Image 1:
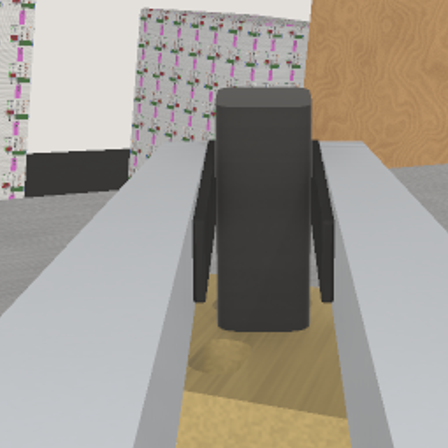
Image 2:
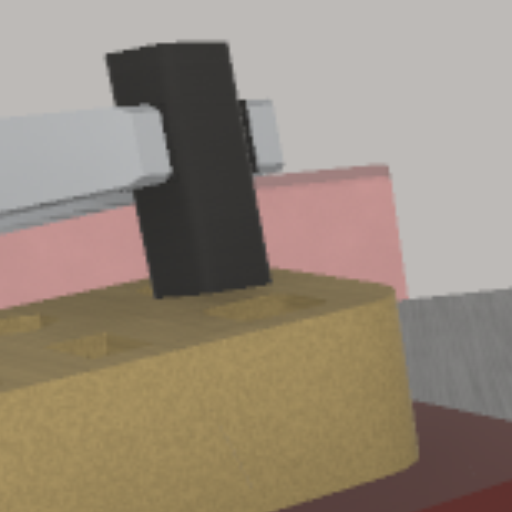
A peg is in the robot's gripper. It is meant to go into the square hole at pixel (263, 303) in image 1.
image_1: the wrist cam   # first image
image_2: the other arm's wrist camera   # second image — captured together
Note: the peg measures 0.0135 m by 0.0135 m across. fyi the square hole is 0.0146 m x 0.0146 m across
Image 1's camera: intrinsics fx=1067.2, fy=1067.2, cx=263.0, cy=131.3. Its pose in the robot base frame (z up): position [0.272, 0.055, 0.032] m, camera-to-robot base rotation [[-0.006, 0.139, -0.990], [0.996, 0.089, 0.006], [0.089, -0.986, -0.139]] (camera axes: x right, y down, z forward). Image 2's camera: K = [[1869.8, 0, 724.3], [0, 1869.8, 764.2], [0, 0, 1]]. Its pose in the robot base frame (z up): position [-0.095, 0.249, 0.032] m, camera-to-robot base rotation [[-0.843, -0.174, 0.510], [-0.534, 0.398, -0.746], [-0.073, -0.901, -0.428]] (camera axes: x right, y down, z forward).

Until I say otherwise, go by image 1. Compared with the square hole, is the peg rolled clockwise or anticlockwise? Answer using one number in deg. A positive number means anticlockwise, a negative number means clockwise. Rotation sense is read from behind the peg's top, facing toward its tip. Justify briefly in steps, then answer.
Across its tip, its midline runs from (218, 312) to (308, 312)
Matched to the square hole, that would run from (220, 308) to (307, 316)
So it's rolled about 13° anticlockwise
So: 13
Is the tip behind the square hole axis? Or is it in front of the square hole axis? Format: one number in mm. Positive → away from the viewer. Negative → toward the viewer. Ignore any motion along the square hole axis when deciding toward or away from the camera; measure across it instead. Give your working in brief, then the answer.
Image 1: tip at (263, 312), square hole at (263, 303)
Image 2: tip at (213, 291), square hole at (264, 306)
Let g be the gap along the axis, d the offset away from image 1's camera, and s the offset to the right in image 1
s ≈ 0.1 mm
In image 1 it looks -1.3 mm out along the axis: 0.96 g + 0.29 d = -1.3
In image 2 it looks -6.7 mm across the axis (right is positive): 0.67 d - 0.74 s = -6.7
Solving: g = 1.6 mm, d = -9.9 mm
So: -9.9
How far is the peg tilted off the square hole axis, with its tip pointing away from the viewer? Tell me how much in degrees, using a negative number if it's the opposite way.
6
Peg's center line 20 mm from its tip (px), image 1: (263, 184)
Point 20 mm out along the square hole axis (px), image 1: (274, 180)
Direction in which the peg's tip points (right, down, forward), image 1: [0.00, 0.97, 0.24]
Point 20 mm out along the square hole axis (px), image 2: (238, 160)
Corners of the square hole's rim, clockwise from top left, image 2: (192, 312), (279, 292), (336, 301), (248, 322)
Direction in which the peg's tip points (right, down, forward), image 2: [0.12, 0.95, 0.30]
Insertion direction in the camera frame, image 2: [0.07, 0.90, 0.43]
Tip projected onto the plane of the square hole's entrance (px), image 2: (216, 303)
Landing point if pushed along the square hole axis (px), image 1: (262, 323)
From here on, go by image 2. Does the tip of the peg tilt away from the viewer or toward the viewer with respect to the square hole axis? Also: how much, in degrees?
8 degrees toward
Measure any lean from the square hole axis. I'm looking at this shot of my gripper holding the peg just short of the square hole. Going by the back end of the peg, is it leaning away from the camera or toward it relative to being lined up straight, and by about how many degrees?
Away from the camera, 8°
